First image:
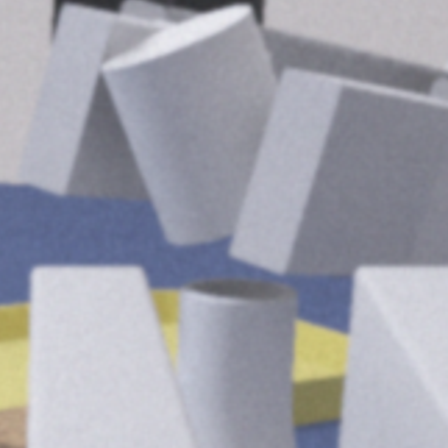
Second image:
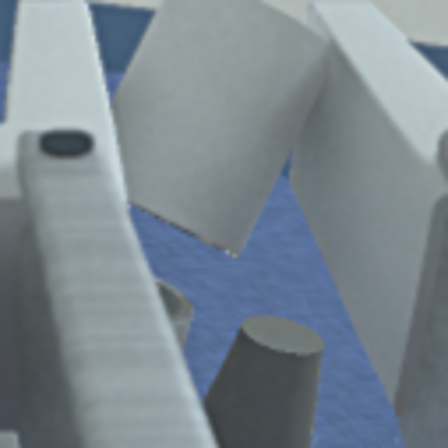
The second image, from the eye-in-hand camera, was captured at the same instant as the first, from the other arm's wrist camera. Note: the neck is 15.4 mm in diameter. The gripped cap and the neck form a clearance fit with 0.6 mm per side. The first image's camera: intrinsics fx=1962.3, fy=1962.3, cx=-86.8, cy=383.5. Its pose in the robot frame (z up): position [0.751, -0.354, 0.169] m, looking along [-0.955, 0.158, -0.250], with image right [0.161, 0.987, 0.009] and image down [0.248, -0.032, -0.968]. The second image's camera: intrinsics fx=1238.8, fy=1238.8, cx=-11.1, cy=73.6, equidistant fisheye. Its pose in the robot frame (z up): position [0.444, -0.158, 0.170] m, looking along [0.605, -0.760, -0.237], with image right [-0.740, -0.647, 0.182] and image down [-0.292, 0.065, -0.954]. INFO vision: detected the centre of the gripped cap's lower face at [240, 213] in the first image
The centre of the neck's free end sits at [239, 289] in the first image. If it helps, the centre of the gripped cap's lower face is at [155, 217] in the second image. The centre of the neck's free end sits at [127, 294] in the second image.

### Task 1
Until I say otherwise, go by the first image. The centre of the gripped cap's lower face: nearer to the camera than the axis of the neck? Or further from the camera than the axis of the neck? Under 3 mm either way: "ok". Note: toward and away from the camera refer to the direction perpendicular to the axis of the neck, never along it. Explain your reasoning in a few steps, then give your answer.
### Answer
The first image: bottom at [240, 213], neck at [239, 289]
The second image: bottom at [155, 217], neck at [127, 294]
Let g be the gap along the axis, d the offset away from the first image's camera, and s the offset to the right in the first image
s ≈ -0.3 mm
In the first image it looks 9.9 mm out along the axis: 0.98 g + 0.2 d = 9.9
In the second image it looks 1.0 mm across the axis (right is positive): 0.66 d - 0.75 s = 1.0
Solving: g = 9.9 mm, d = 1.2 mm
=> ok
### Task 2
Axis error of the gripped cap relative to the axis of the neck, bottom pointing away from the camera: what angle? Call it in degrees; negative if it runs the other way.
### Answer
5
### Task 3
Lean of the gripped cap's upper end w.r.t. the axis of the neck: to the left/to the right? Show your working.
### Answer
Bottom at [240, 213]
20 mm back along its center line: [187, 71]
If it were straight, that would be at [248, 59]
The difference has a component of 60.2 px to the left
At about 7.88 px/mm, that's 60.2 / 7.88 = 7.6 mm
Its upper end leans asin(7.6 / 20) = 22° that way, so its bottom points to the right
=> Left
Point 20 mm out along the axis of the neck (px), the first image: [247, 137]
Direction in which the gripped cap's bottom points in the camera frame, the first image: [0.38, 0.89, 0.25]
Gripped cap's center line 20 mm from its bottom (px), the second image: [236, 54]
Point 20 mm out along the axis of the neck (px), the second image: [167, 126]
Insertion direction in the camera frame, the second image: [-0.18, 0.95, 0.24]
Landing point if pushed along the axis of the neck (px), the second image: [136, 298]
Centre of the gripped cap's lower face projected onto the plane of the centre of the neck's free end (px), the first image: [236, 287]
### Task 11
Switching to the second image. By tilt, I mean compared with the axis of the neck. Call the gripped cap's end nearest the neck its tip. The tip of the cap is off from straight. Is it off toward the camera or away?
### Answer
toward
